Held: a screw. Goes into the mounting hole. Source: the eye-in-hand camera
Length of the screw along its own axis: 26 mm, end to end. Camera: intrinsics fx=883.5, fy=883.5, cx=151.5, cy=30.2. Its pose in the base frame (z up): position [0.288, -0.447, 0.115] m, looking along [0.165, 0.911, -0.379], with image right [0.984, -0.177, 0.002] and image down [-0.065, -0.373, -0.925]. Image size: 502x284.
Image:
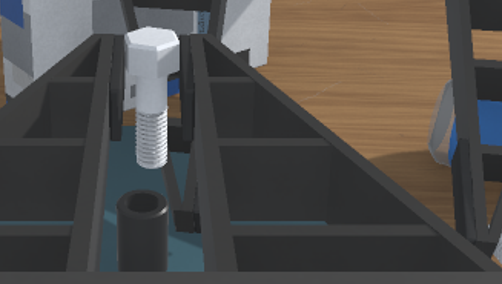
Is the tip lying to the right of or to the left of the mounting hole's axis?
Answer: right

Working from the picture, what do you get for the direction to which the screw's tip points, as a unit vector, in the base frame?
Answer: [0.00, 0.00, -1.00]

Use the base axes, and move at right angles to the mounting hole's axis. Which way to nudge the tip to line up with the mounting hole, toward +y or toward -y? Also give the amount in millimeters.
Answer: +y, 1.9 mm

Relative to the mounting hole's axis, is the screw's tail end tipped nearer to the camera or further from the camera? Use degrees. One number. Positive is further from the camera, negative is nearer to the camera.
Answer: 0.1

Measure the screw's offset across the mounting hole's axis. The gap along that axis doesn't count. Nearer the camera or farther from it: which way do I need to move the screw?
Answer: Farther from it.

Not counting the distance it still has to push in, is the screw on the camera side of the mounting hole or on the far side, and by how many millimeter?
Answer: On the camera side, 1.6 mm.

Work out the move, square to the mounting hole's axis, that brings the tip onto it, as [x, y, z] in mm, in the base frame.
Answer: [-1.5, 1.9, 0.0]

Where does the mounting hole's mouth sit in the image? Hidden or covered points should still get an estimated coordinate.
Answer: [142, 202]

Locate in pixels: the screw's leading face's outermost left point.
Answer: [136, 161]

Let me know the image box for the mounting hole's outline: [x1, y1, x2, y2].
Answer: [124, 192, 159, 212]

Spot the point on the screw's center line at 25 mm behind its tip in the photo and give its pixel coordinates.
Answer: [151, 39]

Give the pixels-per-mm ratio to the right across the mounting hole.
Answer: 5.1

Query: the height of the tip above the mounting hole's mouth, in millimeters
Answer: 10.2 mm

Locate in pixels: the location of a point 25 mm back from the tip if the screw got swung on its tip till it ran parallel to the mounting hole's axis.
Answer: [151, 39]

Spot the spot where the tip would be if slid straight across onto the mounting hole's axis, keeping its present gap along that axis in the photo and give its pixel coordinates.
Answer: [142, 156]

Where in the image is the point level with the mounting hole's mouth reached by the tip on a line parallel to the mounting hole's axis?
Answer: [151, 207]
